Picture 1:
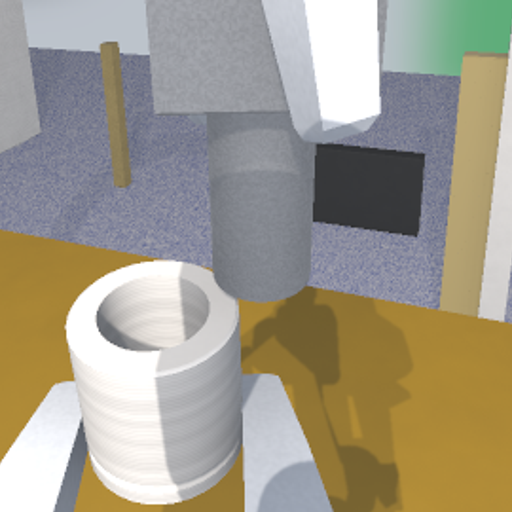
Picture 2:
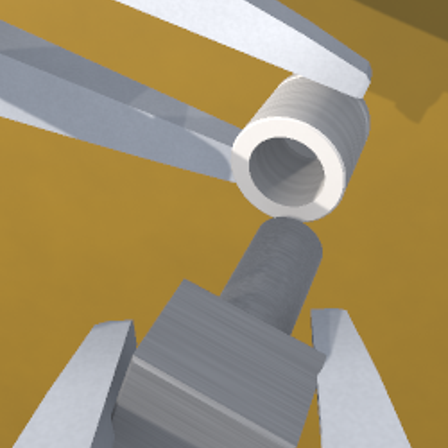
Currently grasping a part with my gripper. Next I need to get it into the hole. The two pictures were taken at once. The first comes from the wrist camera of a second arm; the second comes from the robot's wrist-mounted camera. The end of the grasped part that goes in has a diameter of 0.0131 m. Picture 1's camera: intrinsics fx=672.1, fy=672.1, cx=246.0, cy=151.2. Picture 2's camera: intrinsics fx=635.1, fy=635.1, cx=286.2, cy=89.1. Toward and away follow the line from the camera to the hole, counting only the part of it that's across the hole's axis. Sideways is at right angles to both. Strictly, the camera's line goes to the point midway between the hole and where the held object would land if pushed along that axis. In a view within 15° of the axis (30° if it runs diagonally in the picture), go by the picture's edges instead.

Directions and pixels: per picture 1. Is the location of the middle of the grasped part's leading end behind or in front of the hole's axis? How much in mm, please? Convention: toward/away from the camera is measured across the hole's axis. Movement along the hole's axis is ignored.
behind, 5.4 mm
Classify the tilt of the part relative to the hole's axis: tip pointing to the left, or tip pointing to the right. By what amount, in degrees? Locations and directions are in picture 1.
left, 1 degree
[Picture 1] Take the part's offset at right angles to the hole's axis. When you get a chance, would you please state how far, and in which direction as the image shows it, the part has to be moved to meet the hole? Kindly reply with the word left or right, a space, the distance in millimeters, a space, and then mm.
left 14.4 mm
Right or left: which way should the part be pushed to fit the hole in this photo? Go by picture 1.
It should be pushed to the left.
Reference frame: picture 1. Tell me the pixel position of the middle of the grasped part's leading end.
(261, 270)
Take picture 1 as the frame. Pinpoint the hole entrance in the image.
(153, 310)
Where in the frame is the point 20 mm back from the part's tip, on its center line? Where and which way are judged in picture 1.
(261, 136)
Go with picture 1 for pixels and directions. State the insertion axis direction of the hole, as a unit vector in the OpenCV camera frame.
[0.02, 0.89, 0.46]
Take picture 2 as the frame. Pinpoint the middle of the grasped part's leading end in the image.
(288, 246)
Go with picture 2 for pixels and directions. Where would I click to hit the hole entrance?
(286, 172)
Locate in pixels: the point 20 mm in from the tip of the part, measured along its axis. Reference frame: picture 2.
(251, 323)
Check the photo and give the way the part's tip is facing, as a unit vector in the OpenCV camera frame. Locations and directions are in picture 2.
[0.31, -0.40, 0.86]
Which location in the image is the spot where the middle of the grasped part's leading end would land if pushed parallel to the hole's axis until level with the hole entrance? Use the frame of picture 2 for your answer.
(290, 243)
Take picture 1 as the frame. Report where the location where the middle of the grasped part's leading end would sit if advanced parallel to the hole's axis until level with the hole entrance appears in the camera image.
(261, 275)
